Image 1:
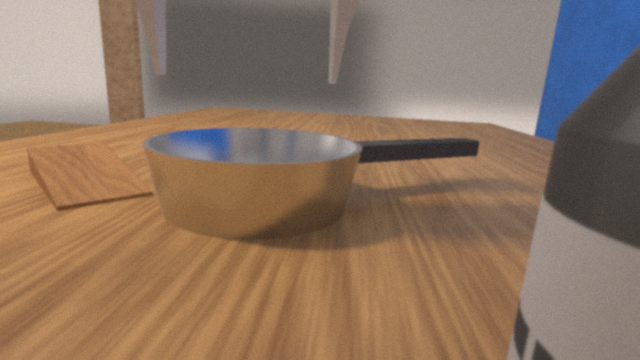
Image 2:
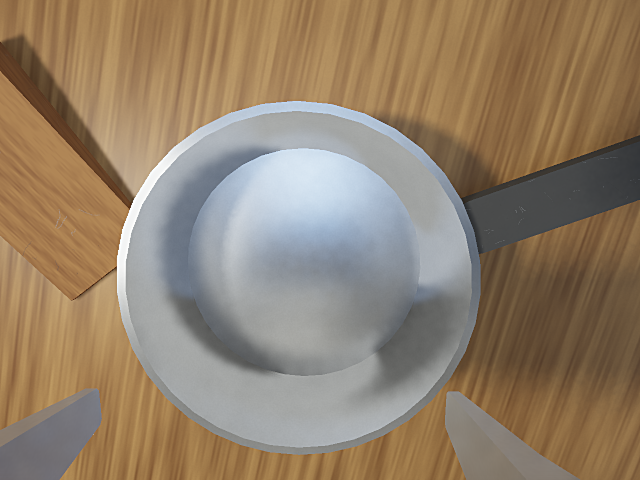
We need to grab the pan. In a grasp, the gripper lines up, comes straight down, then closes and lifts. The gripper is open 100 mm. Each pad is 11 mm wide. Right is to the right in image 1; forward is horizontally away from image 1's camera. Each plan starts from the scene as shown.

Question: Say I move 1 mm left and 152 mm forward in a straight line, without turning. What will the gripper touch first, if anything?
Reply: Nothing

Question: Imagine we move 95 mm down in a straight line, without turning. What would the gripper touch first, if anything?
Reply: The pan

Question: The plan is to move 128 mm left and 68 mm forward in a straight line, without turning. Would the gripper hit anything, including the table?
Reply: No.

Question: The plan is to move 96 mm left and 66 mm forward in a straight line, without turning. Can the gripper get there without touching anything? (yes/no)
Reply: yes
